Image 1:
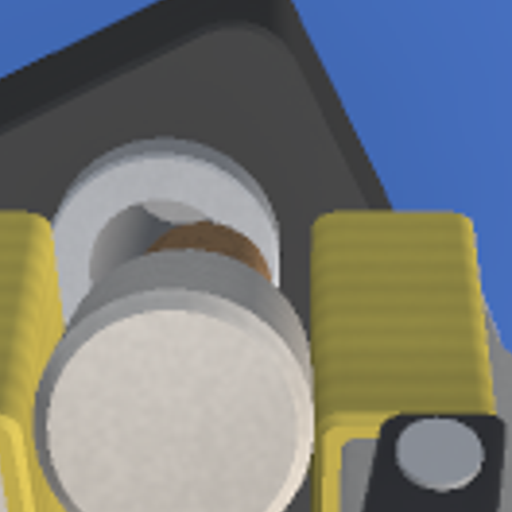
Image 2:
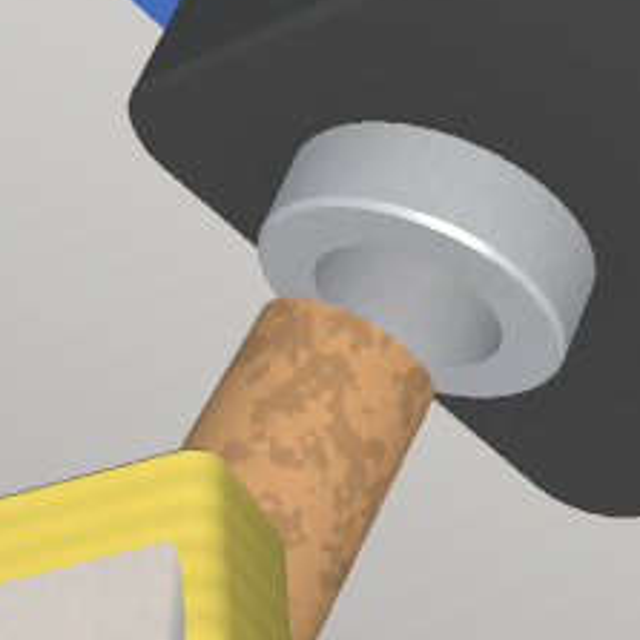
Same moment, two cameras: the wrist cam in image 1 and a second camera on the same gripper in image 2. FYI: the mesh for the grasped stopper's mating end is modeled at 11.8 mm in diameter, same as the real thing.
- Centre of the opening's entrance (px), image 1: [161, 269]
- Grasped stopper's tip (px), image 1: [203, 289]
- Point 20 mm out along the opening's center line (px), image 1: [144, 351]
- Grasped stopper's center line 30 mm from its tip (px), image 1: [180, 396]
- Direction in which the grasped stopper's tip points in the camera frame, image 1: [0.00, -0.20, 0.98]
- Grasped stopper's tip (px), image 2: [346, 356]
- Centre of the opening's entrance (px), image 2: [406, 308]
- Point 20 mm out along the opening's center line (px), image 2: [280, 598]
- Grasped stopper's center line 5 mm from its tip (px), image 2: [308, 428]
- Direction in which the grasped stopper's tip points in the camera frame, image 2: [0.44, -0.85, 0.30]
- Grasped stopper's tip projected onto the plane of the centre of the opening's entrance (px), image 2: [385, 270]
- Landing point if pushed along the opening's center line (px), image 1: [206, 267]
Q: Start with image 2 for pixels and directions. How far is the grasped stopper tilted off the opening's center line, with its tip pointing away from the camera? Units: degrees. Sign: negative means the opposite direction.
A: -3.0
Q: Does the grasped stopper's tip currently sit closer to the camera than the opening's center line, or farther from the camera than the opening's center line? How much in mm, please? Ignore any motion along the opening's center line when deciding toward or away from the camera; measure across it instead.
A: Closer, 3.1 mm
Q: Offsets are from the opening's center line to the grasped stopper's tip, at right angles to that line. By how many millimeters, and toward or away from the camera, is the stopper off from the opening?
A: 3.1 mm toward the camera.
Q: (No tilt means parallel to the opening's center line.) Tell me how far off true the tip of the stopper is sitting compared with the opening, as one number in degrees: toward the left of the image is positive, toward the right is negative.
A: -4.0°
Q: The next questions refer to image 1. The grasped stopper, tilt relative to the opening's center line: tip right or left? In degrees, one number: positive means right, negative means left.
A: 1.4
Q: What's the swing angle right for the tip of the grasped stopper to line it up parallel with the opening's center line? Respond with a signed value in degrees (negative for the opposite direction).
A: -1.4
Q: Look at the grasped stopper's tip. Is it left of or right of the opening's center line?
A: Right
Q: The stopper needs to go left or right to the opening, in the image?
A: Left
